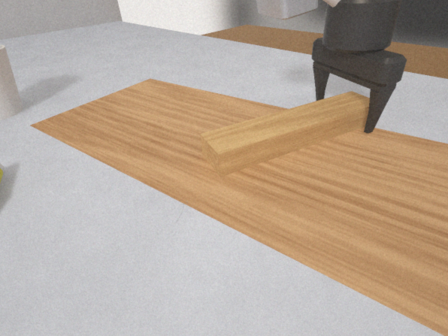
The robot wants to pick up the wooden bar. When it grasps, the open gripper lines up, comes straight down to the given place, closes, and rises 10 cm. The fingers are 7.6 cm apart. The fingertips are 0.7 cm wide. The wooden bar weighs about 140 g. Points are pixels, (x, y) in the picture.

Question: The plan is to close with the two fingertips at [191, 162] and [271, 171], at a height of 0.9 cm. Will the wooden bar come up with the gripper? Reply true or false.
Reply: false
